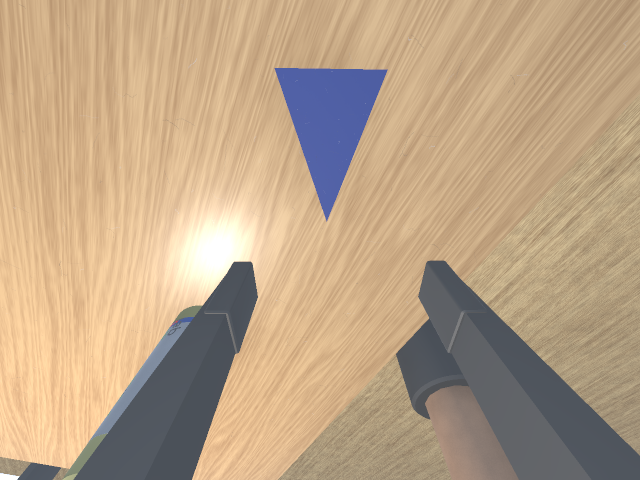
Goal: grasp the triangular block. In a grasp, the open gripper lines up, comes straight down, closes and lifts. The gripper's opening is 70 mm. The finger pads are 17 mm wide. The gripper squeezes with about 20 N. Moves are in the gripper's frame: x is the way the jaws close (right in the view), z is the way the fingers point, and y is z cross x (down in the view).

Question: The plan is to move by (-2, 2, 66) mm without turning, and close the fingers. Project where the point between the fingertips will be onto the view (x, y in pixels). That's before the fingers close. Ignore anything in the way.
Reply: (328, 222)

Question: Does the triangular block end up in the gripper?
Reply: No

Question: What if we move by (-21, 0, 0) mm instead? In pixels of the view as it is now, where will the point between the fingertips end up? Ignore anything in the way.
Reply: (289, 280)
